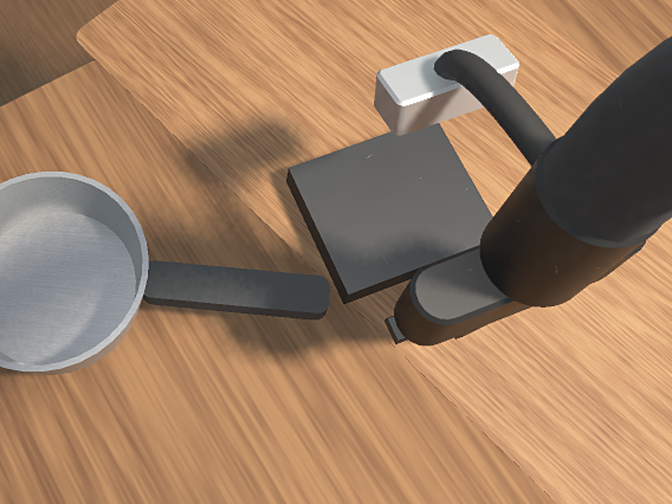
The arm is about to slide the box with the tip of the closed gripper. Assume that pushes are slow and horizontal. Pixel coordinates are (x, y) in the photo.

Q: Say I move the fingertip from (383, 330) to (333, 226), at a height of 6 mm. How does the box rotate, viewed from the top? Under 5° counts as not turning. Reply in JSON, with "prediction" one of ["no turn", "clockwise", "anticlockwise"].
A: {"prediction": "clockwise"}
